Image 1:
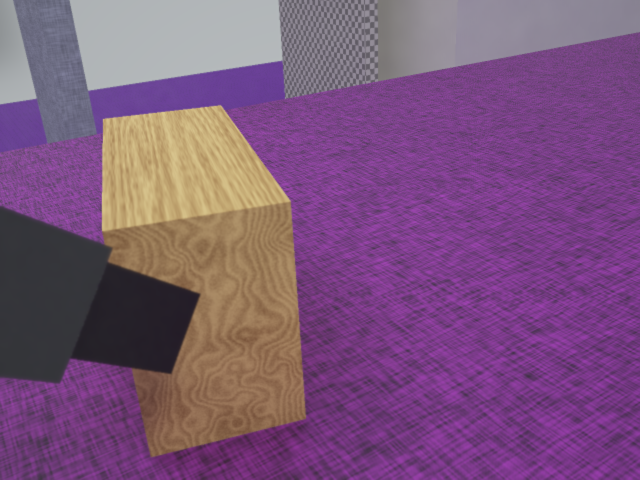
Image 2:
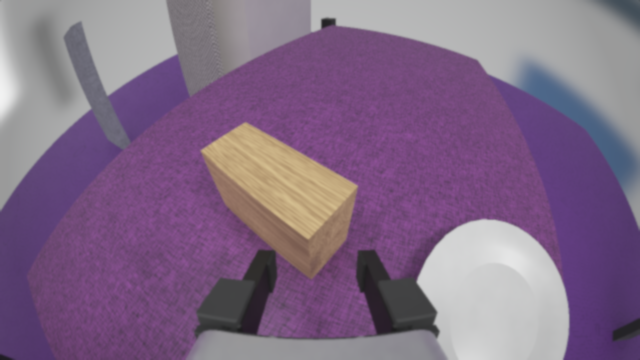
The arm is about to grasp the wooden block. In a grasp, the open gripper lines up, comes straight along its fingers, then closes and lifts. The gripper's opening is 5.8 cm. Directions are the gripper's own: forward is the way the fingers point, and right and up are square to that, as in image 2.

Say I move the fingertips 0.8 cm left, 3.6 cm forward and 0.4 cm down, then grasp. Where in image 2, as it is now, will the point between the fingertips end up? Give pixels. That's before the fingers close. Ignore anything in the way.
(307, 248)

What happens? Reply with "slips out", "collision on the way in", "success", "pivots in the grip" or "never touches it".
slips out

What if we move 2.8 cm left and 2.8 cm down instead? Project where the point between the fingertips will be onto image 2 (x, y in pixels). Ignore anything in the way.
(280, 294)

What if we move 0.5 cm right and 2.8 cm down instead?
(323, 294)

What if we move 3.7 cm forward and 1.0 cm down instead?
(316, 254)

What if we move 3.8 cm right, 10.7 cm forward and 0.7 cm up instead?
(349, 213)
